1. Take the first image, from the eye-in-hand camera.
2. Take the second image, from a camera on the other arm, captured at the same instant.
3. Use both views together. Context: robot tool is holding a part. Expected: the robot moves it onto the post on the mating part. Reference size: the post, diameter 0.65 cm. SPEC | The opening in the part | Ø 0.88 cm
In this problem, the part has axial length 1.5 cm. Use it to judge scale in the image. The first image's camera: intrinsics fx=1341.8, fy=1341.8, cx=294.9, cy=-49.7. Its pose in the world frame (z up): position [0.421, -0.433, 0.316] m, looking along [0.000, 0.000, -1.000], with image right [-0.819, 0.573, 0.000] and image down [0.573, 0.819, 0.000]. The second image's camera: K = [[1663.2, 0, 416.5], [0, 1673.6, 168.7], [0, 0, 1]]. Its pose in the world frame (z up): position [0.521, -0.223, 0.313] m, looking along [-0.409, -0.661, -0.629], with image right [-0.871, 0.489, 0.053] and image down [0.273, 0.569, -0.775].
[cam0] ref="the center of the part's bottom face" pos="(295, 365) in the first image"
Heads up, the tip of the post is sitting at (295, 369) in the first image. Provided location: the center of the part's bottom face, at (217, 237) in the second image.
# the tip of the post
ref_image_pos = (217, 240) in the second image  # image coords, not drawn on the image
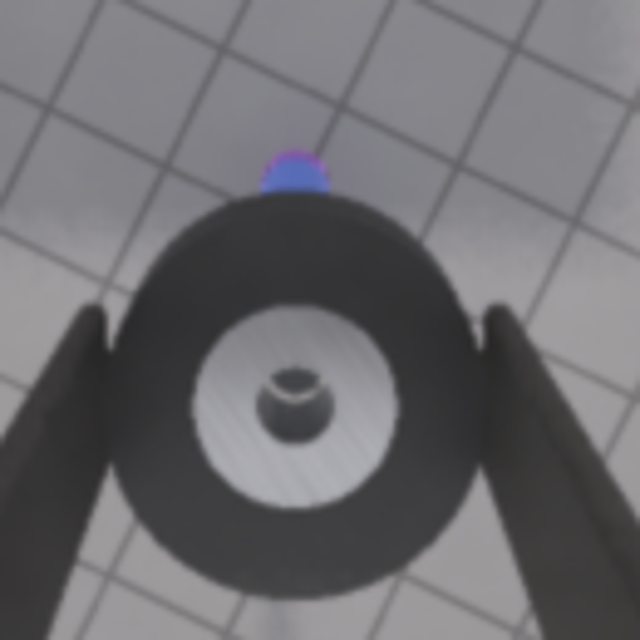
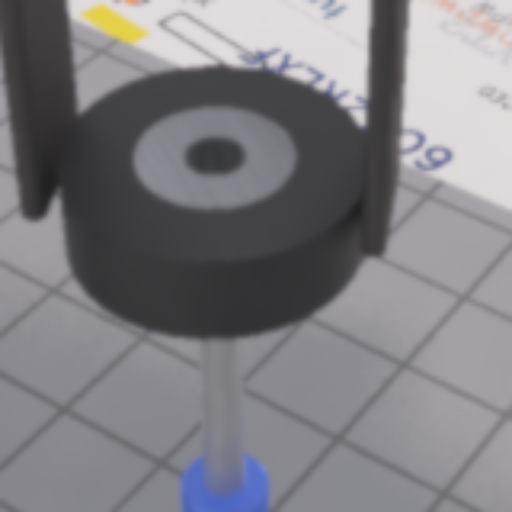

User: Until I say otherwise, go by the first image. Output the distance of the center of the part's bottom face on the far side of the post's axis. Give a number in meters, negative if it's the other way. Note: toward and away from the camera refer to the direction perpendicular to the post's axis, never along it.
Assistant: -0.0005

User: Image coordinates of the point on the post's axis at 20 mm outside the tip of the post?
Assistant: (295, 426)

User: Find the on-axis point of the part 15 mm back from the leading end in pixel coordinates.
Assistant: (295, 406)

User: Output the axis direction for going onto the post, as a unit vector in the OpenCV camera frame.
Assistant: [0.00, 0.00, 1.00]

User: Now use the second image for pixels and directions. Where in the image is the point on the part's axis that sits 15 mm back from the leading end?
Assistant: (215, 156)

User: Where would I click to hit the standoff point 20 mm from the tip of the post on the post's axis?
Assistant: (213, 131)

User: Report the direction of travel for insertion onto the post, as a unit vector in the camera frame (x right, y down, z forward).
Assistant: [-0.05, 0.78, 0.63]

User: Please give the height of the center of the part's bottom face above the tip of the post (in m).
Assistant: 0.0001 m

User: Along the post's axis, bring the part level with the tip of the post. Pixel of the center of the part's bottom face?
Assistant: (217, 238)

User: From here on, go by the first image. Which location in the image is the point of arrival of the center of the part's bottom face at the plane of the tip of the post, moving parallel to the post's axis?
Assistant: (295, 364)
